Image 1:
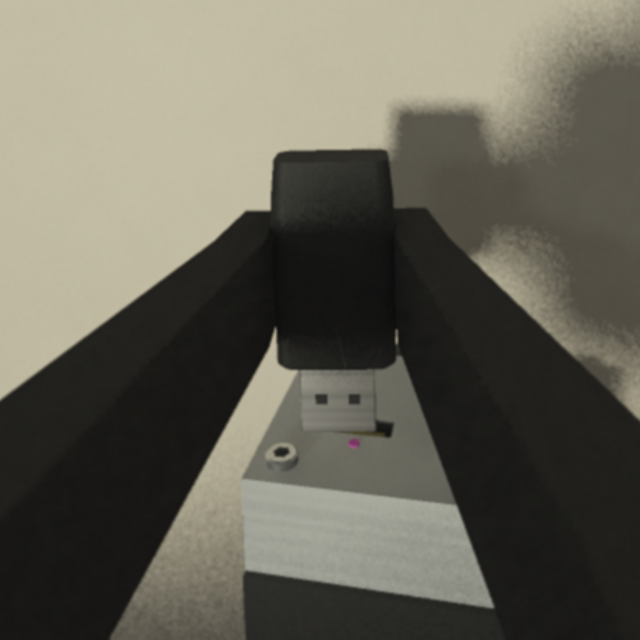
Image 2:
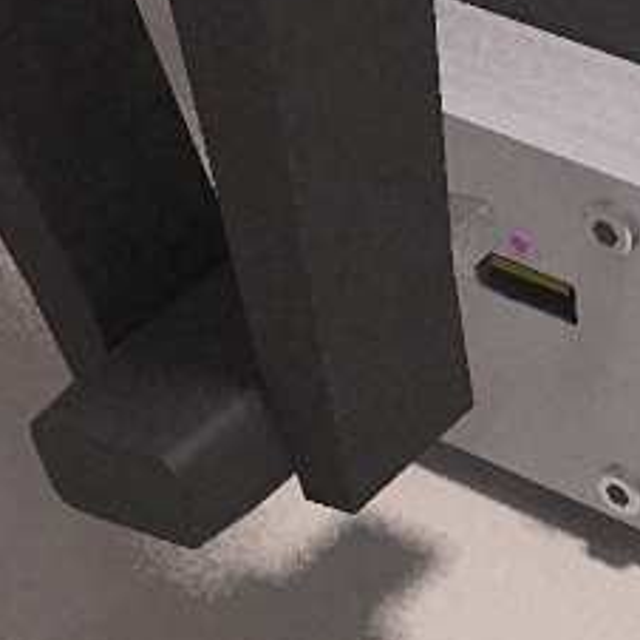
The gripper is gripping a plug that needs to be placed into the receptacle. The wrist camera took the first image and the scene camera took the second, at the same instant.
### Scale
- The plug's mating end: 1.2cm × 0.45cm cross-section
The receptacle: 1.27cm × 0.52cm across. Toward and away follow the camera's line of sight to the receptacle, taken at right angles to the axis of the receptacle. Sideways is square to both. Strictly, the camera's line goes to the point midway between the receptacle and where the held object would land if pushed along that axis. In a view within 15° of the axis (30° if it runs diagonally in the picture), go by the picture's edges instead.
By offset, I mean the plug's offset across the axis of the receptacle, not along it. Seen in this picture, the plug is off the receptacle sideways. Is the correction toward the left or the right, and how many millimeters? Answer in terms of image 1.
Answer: Toward the right, 3.5 mm

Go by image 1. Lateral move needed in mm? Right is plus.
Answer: 3.5 mm

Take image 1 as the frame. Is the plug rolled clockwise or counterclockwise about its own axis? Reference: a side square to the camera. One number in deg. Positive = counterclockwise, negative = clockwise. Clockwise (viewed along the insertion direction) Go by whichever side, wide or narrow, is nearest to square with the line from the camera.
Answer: -3

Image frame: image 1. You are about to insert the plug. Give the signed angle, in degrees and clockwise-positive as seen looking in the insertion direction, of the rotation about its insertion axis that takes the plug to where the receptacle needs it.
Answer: +10°

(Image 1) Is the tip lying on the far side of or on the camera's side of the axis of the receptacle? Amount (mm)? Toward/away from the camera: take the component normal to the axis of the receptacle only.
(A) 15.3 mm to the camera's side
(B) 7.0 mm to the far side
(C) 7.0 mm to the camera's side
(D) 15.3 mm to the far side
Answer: A

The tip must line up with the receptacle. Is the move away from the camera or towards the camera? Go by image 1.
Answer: Away

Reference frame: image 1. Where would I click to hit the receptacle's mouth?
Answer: (359, 426)

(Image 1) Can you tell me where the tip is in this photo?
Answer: (339, 423)

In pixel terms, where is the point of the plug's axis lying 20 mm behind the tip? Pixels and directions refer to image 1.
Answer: (336, 307)

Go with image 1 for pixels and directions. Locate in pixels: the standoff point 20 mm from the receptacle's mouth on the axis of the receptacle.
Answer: (357, 325)

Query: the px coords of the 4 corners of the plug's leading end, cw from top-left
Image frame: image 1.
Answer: (304, 415), (375, 415), (376, 432), (301, 432)

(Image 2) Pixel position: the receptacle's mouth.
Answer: (525, 285)

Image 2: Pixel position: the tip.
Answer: (449, 210)

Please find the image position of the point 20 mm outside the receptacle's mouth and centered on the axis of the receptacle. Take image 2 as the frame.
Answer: (402, 394)

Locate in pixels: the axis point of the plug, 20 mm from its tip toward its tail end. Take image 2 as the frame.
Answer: (310, 323)

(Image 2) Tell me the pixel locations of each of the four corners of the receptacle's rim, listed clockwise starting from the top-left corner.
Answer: (472, 244), (575, 285), (577, 327), (477, 285)

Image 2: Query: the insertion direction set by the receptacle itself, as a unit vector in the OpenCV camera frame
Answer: [0.54, -0.60, 0.59]

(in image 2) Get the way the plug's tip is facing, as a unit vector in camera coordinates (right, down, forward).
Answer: [0.54, -0.60, 0.59]

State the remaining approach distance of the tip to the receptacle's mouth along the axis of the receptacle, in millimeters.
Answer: 10.6 mm

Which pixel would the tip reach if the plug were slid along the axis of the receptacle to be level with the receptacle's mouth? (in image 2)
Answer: (516, 155)

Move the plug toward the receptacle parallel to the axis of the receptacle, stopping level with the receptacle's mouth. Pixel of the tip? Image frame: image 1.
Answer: (341, 483)

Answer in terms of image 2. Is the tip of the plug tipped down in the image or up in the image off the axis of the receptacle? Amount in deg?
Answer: 0 degrees

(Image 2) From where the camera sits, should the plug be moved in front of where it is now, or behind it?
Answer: behind

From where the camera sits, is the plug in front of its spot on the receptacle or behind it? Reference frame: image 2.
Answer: in front

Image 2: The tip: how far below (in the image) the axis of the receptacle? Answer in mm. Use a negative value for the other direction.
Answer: -10.2
